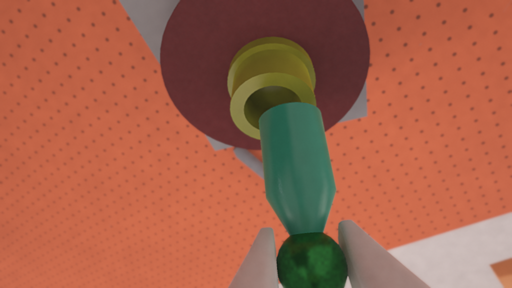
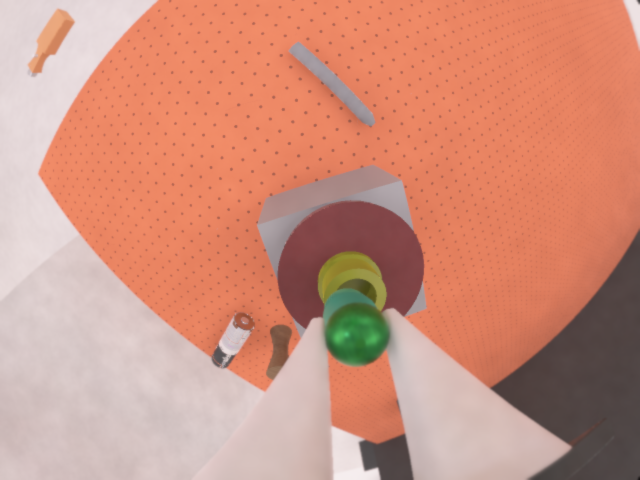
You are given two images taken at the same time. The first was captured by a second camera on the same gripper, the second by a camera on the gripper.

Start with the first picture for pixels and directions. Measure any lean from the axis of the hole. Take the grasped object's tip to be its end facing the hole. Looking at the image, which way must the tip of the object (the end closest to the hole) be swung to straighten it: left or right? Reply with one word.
right

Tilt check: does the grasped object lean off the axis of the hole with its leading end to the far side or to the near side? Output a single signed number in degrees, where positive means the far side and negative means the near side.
-21

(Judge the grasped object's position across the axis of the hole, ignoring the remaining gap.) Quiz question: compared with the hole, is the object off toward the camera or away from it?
Toward it

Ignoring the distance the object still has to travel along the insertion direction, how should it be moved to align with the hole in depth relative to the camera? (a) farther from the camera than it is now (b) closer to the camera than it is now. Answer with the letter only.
a
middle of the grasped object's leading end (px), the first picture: [289, 118]
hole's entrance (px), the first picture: [272, 110]
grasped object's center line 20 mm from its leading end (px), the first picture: [298, 182]
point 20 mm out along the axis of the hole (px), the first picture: [275, 156]
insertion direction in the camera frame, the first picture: [0.00, -0.71, 0.70]
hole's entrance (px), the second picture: [355, 298]
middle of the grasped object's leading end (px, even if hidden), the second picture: [346, 310]
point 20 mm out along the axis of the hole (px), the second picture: [364, 322]
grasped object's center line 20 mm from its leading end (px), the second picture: [350, 319]
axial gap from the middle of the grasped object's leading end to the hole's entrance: 6.5 mm
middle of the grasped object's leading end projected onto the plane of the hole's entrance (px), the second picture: [344, 303]
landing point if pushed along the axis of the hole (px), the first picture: [287, 105]

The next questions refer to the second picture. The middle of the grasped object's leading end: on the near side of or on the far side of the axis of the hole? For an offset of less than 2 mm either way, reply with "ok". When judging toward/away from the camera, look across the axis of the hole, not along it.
ok

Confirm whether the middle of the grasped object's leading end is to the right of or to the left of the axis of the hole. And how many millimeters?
5.1 mm left

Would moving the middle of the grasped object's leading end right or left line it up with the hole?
right
